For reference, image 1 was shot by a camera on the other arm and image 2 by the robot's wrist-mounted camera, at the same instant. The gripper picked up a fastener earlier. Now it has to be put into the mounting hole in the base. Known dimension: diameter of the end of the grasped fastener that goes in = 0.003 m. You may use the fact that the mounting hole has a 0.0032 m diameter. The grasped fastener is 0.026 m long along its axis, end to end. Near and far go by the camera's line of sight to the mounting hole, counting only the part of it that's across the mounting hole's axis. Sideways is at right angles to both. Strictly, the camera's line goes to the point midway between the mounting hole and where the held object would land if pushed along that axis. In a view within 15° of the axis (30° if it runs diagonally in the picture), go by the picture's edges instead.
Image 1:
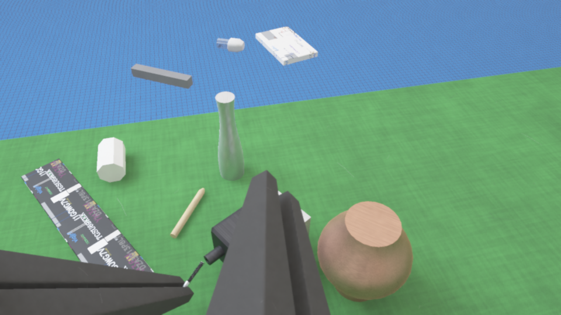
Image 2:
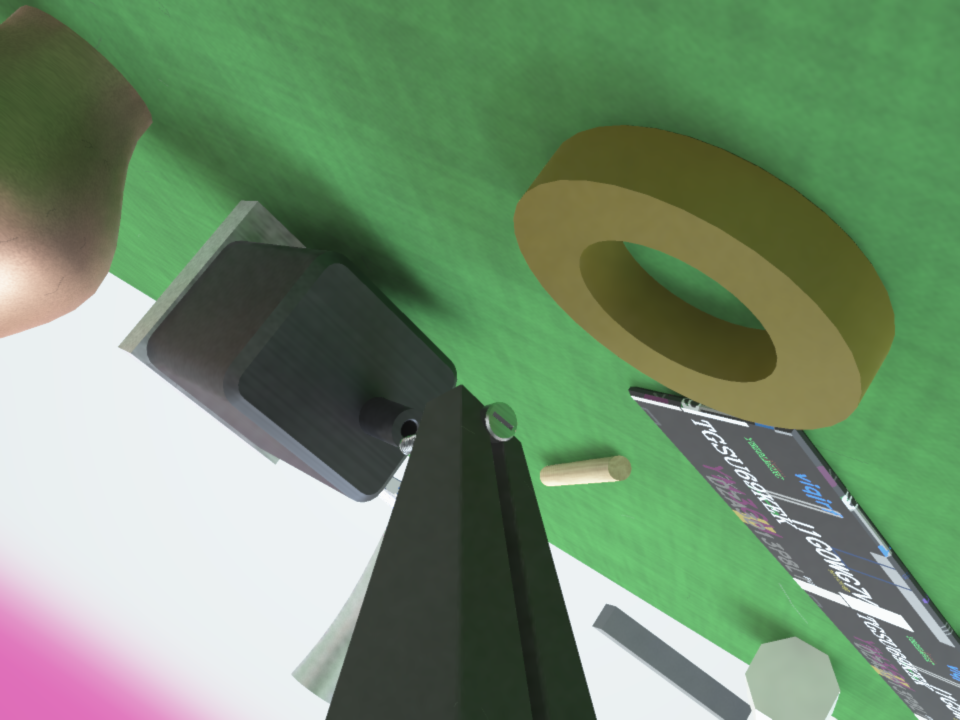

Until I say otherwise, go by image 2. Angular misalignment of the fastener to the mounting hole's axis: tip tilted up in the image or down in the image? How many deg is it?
down, 19°
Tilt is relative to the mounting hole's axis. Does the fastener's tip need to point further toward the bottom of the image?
No
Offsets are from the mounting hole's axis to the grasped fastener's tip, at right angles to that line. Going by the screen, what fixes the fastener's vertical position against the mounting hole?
Bring it higher
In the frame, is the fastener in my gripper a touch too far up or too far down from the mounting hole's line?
down
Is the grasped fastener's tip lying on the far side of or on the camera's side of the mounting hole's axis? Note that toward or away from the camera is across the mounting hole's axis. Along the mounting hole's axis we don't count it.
camera's side
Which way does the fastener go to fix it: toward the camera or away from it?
Away from the camera, 2 mm.
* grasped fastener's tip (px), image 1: (202, 262)
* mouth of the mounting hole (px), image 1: (207, 260)
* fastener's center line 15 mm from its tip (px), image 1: (187, 283)
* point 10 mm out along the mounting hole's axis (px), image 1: (193, 270)
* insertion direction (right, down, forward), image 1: [0.73, -0.48, 0.49]
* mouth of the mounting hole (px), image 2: (409, 429)
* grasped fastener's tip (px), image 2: (406, 446)
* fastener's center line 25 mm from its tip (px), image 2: (497, 422)
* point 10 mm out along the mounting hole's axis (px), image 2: (442, 442)
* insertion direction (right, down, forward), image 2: [-0.58, -0.15, 0.80]
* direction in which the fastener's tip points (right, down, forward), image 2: [-0.58, 0.21, 0.79]
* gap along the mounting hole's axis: 3 mm
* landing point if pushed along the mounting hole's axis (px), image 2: (396, 441)
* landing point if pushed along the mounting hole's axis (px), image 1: (207, 258)
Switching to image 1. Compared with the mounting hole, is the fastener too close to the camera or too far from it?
Too close
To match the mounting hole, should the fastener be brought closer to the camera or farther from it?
Farther
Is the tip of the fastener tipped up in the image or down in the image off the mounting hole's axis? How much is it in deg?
up, 18°
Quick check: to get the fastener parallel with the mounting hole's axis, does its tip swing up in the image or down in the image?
down
